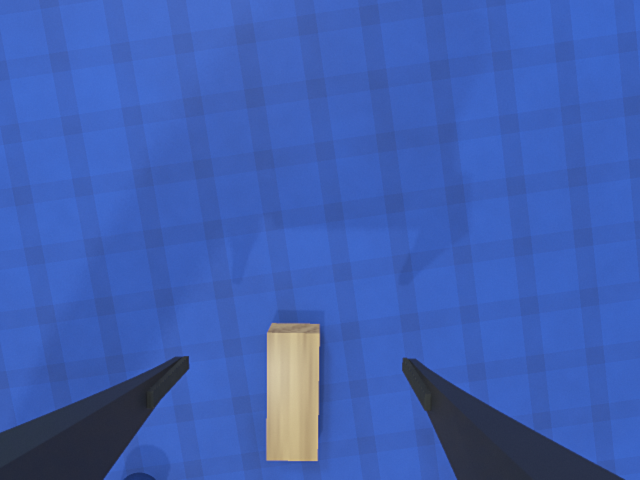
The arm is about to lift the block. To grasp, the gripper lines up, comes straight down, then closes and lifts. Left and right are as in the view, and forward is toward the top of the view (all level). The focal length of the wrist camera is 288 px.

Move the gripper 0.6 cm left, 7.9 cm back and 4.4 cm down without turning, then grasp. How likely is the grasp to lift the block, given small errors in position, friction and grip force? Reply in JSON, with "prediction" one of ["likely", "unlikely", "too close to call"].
{"prediction": "unlikely"}

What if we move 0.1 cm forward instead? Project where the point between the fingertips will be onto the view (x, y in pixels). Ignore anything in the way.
[295, 360]

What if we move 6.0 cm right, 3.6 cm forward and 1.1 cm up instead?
[449, 283]
